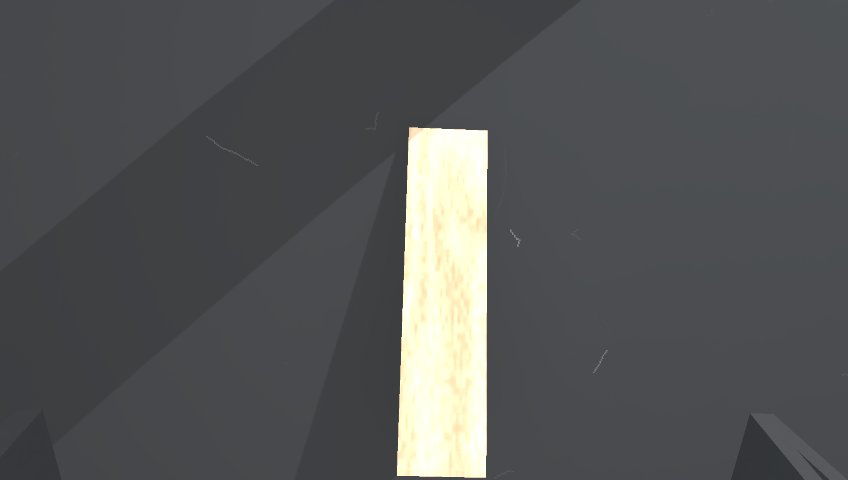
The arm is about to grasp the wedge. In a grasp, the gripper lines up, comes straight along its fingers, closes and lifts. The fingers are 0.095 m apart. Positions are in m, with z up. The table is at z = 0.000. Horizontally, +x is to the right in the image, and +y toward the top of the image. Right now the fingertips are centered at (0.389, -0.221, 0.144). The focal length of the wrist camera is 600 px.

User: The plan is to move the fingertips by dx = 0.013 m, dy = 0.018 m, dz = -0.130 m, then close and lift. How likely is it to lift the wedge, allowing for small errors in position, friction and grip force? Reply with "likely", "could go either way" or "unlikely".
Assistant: likely

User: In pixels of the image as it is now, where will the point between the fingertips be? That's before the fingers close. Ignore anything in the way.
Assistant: (441, 219)

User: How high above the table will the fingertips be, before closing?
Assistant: 0.014 m
